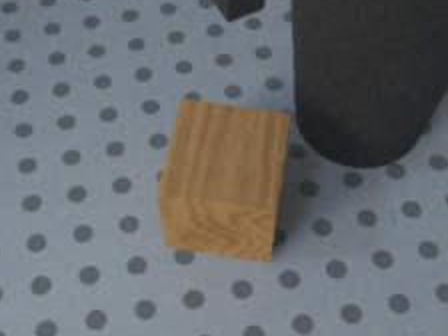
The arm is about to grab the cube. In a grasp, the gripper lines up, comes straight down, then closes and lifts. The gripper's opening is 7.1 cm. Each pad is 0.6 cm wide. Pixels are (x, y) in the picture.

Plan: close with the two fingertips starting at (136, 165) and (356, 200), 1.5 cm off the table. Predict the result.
It's held firmly, and lifts cleanly.
